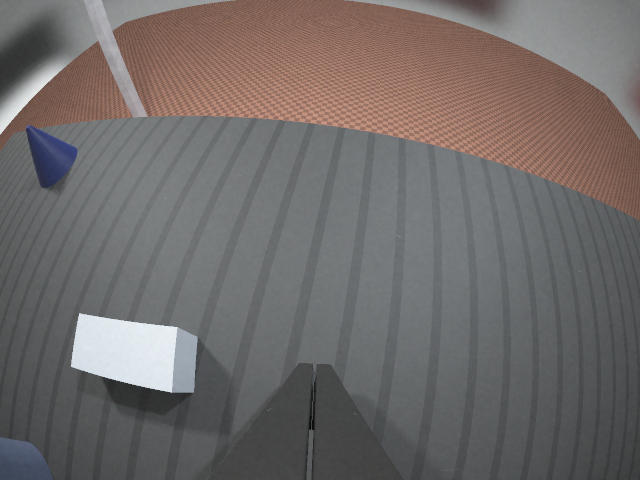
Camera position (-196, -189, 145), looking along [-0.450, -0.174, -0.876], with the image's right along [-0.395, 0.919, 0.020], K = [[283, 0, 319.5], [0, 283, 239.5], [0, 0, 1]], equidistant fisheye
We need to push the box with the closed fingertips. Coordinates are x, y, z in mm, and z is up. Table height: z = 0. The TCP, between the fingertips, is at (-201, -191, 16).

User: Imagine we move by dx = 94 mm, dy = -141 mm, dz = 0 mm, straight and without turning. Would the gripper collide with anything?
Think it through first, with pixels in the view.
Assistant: Path of the gripper's tip: (314, 369) to (41, 374)
Height above the table: 16 mm to 16 mm
After 54 mm, a finger hits the box at (171, 392).
Answer: Yes.

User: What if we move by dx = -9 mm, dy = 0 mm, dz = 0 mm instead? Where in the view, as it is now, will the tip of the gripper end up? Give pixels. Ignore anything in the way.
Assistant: (322, 351)

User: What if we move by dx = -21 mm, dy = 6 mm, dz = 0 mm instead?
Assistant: (346, 332)

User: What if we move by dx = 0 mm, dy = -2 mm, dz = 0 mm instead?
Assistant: (309, 367)

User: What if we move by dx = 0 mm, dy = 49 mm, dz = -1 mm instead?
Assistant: (414, 405)
